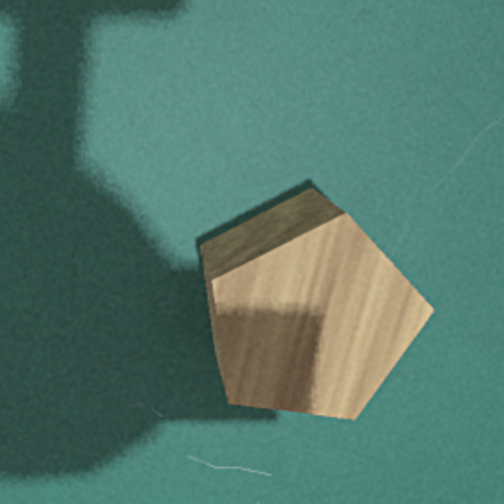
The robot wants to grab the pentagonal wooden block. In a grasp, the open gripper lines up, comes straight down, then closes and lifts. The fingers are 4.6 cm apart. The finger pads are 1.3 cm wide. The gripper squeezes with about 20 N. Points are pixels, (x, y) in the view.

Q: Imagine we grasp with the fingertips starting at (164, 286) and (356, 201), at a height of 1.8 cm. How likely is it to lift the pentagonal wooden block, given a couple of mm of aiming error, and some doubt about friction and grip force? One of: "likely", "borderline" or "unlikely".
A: likely
